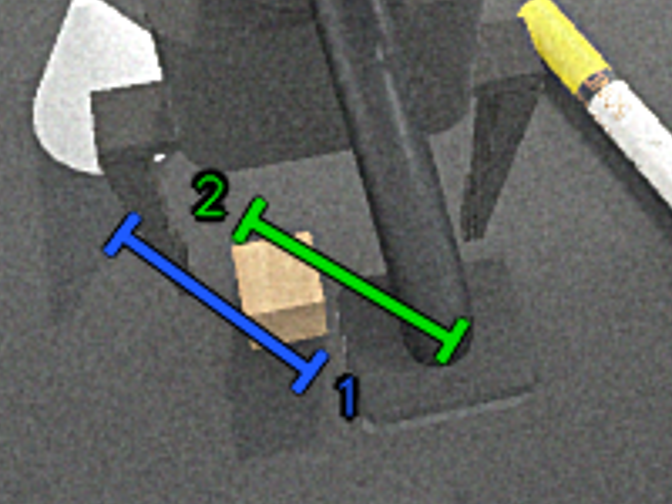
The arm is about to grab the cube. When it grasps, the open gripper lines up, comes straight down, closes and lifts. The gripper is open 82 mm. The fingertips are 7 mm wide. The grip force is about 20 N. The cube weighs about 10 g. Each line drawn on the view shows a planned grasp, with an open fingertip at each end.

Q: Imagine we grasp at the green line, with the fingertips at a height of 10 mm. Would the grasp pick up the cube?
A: No.
